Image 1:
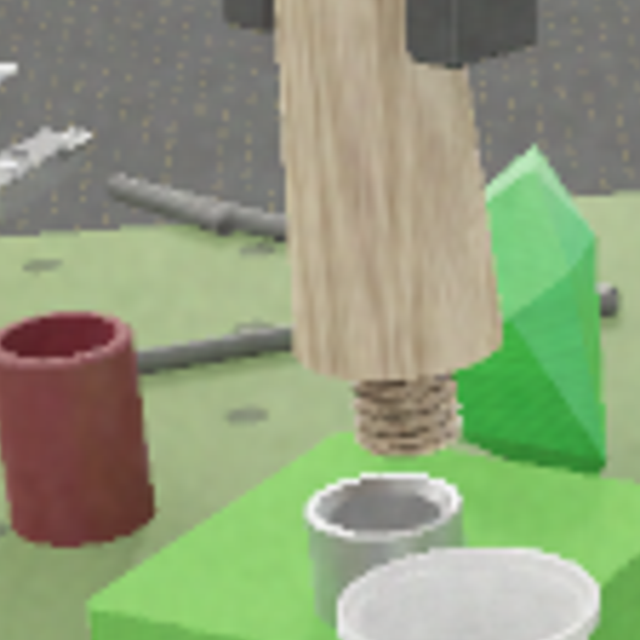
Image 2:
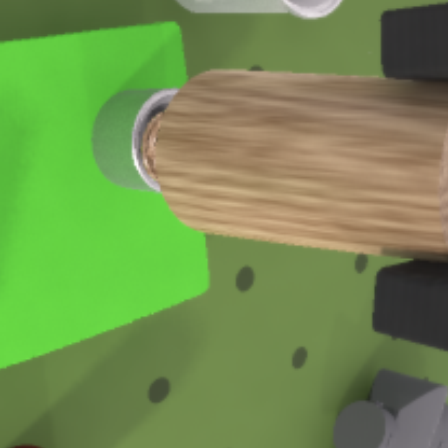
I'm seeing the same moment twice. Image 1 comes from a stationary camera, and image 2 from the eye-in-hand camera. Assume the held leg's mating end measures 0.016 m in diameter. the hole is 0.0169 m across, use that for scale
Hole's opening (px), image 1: (383, 504)
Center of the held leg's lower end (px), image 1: (408, 439)
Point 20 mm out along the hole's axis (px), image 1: (371, 373)
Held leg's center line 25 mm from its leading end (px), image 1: (392, 273)
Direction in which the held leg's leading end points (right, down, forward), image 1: [0.07, 0.84, 0.55]
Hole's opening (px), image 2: (175, 141)
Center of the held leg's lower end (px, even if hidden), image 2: (170, 147)
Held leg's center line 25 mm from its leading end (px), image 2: (260, 155)
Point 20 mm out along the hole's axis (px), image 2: (241, 144)
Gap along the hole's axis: 7.2 mm
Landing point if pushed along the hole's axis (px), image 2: (148, 145)
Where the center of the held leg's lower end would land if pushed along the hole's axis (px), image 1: (412, 485)

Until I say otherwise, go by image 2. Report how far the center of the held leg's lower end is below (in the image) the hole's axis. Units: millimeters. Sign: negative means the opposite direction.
1.3

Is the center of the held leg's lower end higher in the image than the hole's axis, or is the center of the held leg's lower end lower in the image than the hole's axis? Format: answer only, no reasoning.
Lower

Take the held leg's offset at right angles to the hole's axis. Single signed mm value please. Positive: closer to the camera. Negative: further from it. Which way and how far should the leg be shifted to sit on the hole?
-7.5

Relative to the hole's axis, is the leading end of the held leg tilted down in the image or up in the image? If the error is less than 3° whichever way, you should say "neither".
neither

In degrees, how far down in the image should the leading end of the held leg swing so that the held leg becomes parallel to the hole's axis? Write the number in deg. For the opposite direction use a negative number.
1.2
